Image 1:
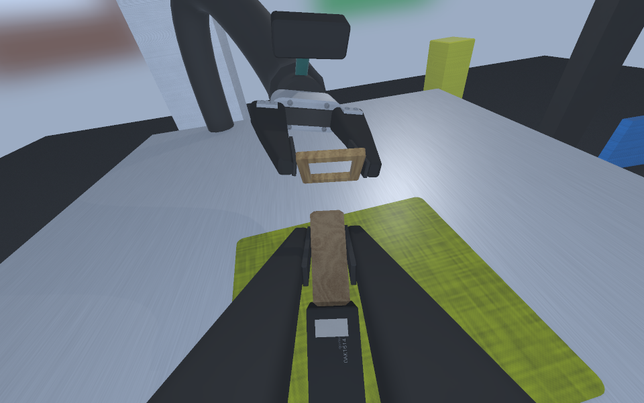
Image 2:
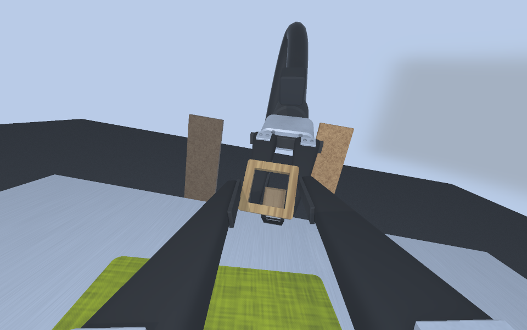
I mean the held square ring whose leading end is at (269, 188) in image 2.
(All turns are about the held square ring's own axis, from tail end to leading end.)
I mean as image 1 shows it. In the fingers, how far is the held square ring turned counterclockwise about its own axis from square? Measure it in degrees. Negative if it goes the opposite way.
13
